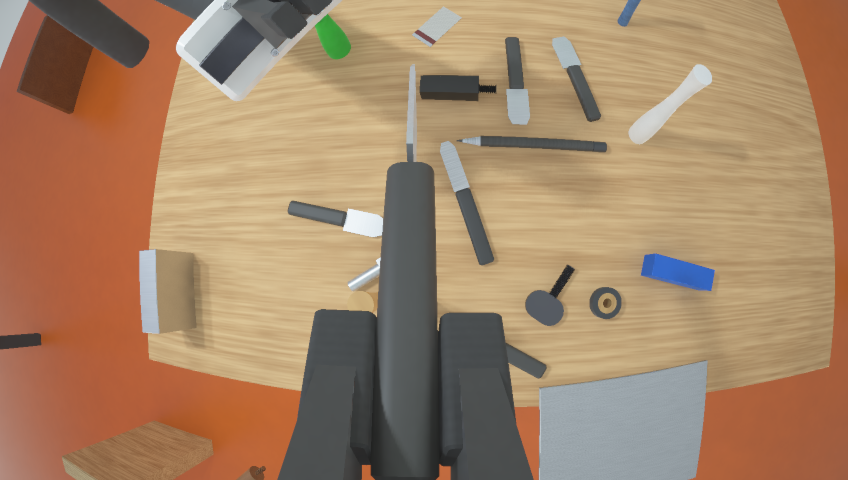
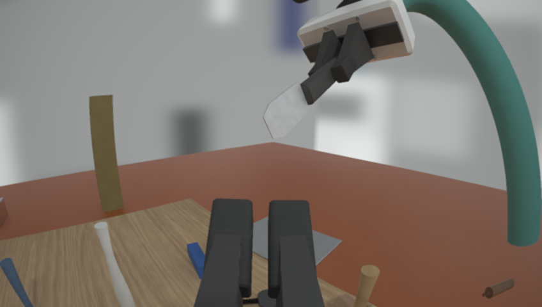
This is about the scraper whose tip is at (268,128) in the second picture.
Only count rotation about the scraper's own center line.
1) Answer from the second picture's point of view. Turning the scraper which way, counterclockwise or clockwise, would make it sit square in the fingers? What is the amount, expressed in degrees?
Counterclockwise, 3°

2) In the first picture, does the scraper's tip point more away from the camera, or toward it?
Away

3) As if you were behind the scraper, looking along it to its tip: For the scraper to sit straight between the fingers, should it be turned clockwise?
Yes

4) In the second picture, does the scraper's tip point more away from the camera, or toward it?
Toward

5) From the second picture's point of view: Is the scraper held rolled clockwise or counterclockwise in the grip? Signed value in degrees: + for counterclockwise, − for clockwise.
-3
